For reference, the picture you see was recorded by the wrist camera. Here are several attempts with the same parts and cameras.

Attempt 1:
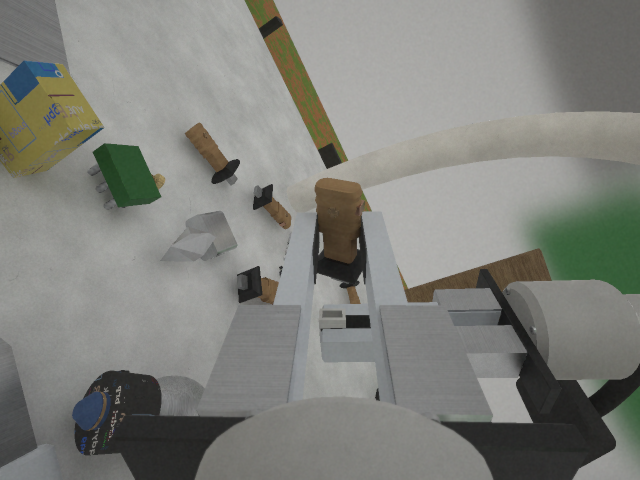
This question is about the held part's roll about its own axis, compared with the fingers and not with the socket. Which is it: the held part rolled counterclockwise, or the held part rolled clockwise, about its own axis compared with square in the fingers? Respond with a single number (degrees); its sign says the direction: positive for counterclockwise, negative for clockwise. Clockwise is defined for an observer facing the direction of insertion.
-24

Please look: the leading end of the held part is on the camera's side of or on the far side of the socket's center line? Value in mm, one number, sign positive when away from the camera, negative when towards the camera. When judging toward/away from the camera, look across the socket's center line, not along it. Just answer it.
-0.3

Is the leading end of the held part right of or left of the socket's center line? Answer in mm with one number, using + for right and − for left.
+6.3
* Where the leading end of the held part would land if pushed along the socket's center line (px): (342, 314)
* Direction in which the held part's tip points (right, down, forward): [0.07, 0.79, 0.61]
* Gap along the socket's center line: 29.3 mm

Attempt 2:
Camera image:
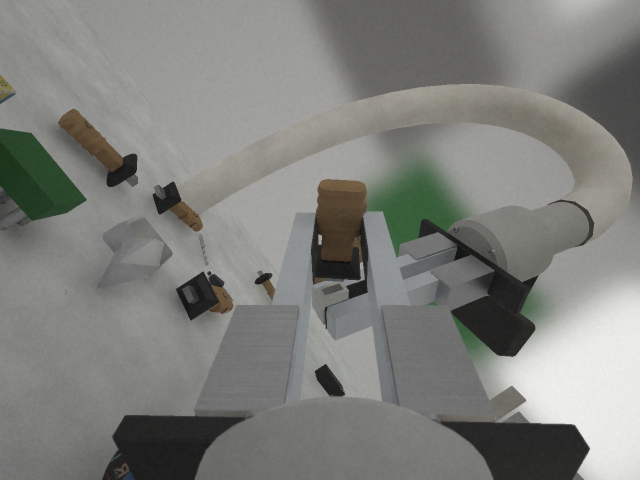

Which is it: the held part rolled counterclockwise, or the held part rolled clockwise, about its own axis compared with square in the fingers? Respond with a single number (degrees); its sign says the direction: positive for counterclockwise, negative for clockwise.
0

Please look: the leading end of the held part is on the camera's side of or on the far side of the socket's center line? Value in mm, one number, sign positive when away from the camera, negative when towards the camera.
-1.3

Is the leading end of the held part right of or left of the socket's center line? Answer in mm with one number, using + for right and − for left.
+0.7
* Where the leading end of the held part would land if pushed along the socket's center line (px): (333, 290)
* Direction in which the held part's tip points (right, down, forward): [-0.04, 0.78, 0.62]
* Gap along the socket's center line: 9.7 mm

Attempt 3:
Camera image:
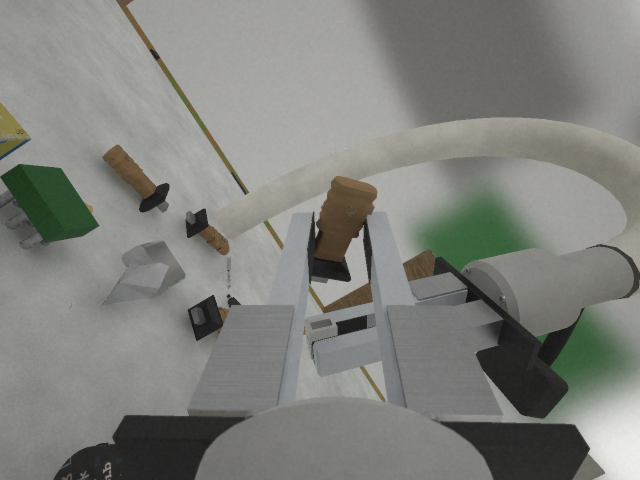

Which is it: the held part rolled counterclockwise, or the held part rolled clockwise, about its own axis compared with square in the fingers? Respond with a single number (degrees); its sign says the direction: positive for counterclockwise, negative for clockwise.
+10

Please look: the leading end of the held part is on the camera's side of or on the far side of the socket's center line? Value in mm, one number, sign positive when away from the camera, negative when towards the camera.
+6.1

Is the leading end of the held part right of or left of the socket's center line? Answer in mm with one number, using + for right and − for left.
-1.5
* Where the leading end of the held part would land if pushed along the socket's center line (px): (318, 317)
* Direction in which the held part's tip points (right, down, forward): [-0.31, 0.80, 0.52]
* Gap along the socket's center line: 29.3 mm

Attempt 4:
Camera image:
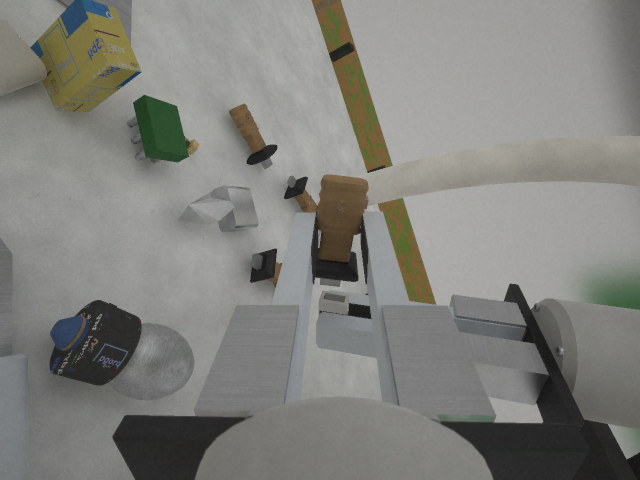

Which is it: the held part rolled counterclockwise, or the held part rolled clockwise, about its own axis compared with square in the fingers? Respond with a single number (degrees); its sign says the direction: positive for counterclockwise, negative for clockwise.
0

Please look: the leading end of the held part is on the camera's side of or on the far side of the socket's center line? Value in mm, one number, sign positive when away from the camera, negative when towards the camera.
-2.5

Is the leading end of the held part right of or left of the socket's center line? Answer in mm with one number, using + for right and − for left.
-3.2
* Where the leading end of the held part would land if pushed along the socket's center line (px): (329, 299)
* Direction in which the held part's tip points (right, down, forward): [-0.11, 0.87, 0.48]
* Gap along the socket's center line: 12.1 mm

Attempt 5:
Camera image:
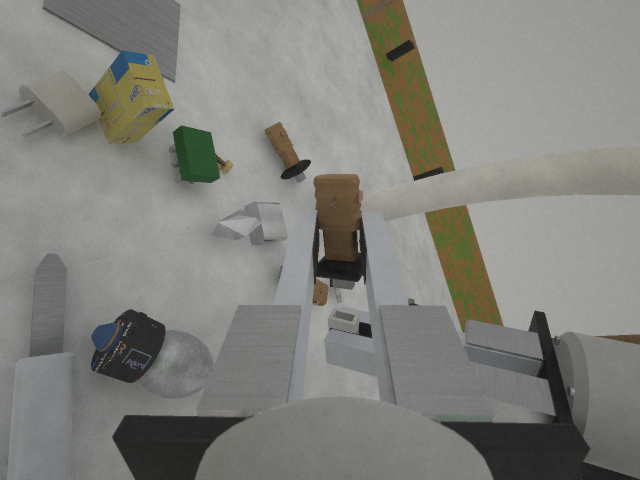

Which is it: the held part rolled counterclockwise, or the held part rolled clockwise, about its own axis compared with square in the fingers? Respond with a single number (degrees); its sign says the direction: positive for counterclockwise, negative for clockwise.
-21

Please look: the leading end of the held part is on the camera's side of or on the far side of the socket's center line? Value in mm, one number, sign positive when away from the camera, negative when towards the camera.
-6.7

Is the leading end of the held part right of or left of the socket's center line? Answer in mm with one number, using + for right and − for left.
+0.2
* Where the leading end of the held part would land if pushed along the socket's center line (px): (344, 323)
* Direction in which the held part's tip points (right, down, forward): [0.09, 0.93, 0.37]
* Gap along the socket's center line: 27.7 mm

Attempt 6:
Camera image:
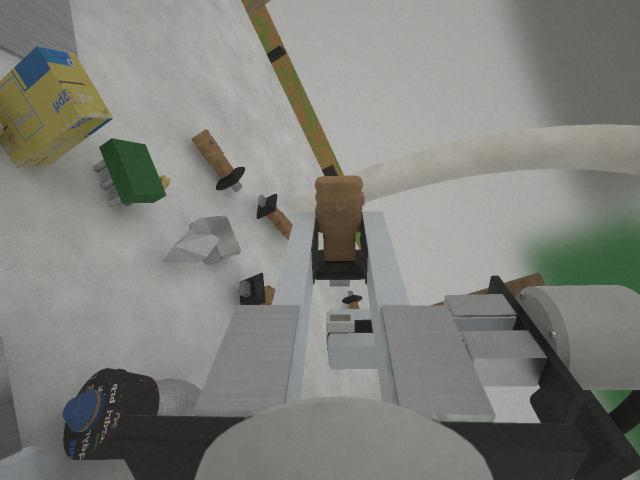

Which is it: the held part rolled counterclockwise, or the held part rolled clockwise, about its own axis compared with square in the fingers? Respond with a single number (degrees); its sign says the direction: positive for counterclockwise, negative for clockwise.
0

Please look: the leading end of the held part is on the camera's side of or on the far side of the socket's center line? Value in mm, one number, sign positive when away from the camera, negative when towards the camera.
0.0

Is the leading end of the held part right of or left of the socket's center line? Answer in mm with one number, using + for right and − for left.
0.0
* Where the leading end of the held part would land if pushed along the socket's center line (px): (340, 317)
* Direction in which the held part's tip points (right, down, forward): [0.04, 0.88, 0.47]
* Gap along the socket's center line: 25.7 mm

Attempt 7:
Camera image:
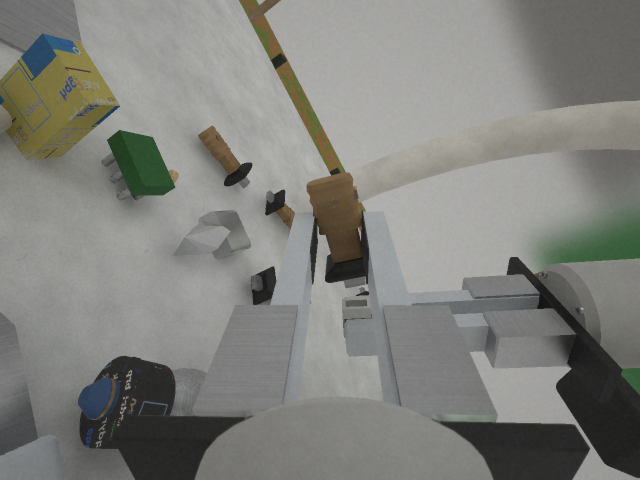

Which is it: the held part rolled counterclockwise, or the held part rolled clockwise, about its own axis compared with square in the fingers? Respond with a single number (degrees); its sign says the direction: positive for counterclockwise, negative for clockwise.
-1

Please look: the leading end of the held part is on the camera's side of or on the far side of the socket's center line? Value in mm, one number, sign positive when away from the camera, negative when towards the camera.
-2.8

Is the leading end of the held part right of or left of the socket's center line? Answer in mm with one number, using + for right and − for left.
0.0
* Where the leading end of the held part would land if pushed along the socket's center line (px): (356, 306)
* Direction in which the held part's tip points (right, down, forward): [0.26, 0.89, 0.39]
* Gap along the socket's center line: 15.8 mm

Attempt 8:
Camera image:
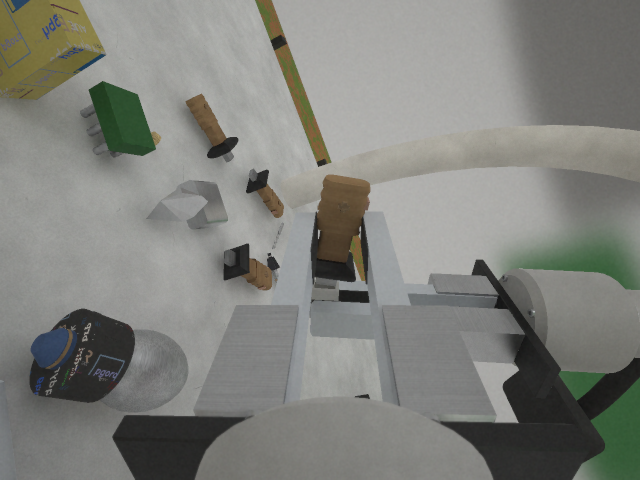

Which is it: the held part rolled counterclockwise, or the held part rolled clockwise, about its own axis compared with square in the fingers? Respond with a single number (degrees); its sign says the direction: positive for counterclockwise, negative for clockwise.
+2

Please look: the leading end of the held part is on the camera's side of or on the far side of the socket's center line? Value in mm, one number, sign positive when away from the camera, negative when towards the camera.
-7.4
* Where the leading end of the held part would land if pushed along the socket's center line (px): (324, 292)
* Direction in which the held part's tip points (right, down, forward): [-0.16, 0.86, 0.49]
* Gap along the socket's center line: 7.6 mm
